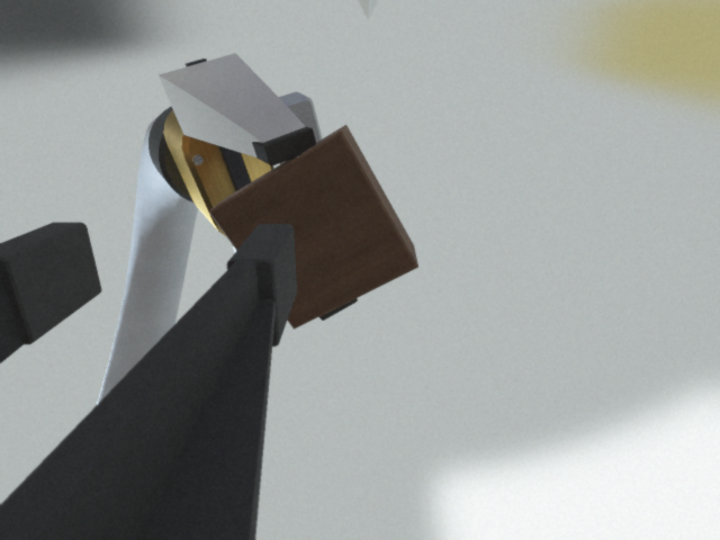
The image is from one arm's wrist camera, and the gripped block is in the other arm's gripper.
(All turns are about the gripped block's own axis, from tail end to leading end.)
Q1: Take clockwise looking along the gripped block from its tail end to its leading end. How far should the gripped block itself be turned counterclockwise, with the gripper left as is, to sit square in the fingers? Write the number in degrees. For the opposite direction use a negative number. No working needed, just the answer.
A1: 19
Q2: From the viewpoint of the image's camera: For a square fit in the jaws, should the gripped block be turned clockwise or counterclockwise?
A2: clockwise
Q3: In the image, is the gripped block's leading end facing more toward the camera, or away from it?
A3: toward
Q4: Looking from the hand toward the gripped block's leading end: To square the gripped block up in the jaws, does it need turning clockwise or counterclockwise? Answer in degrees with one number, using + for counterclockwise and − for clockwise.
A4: 19
